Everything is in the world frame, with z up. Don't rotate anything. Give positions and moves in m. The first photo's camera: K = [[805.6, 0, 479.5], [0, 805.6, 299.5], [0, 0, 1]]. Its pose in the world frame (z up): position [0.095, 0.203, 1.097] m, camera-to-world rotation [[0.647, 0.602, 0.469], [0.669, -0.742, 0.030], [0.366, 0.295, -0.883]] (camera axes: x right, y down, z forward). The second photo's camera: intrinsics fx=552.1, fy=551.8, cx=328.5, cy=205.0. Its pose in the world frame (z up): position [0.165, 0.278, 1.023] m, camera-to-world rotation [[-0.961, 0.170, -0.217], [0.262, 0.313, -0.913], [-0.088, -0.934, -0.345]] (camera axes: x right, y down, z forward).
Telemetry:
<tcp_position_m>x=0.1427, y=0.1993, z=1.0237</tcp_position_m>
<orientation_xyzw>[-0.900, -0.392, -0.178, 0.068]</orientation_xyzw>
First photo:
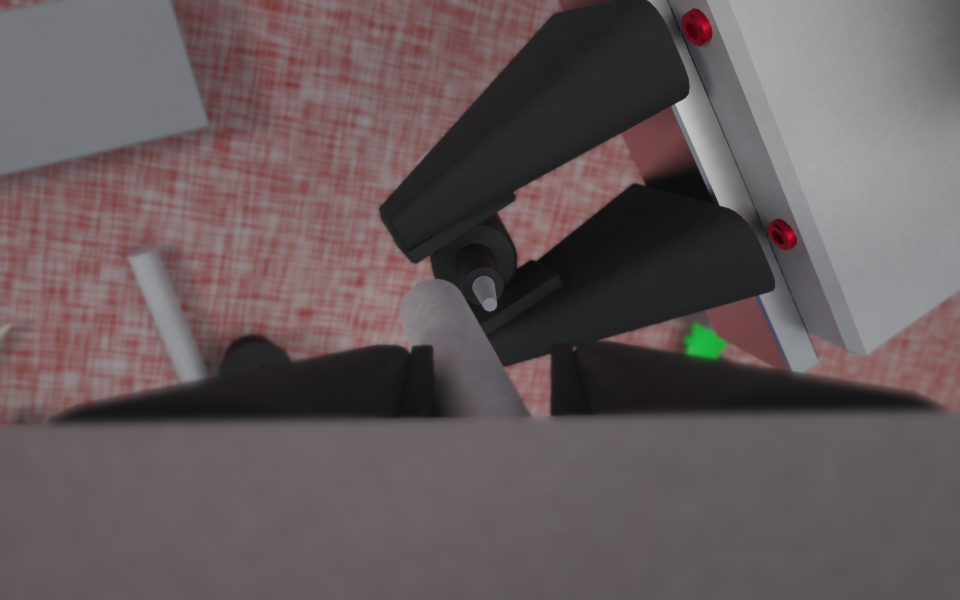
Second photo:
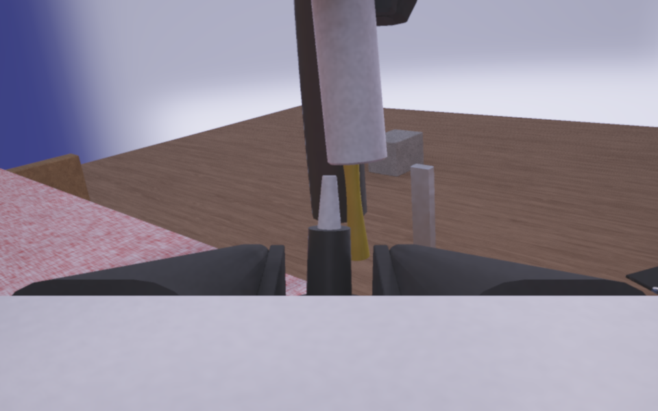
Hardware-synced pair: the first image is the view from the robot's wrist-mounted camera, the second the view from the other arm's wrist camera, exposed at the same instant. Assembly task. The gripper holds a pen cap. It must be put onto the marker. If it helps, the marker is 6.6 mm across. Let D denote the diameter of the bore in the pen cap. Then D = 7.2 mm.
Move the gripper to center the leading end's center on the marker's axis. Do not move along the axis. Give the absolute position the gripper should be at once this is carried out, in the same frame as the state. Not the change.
x=0.1484, y=0.2046, z=1.0257
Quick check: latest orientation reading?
[-0.900, -0.392, -0.178, 0.068]
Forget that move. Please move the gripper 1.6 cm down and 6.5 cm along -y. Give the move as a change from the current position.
x=0.0000, y=-0.0650, z=-0.0160
